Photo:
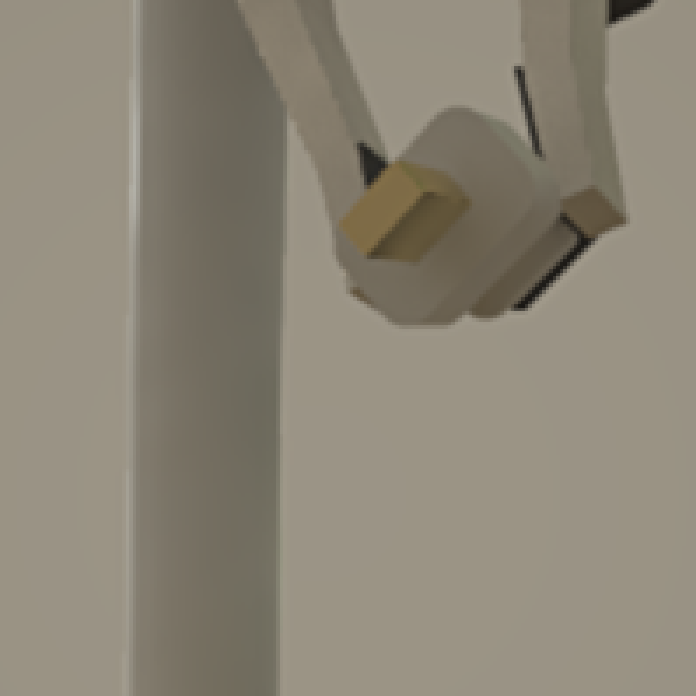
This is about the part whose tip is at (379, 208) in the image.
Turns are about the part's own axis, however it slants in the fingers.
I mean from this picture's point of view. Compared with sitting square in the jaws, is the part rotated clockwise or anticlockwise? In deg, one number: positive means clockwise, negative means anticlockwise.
-23
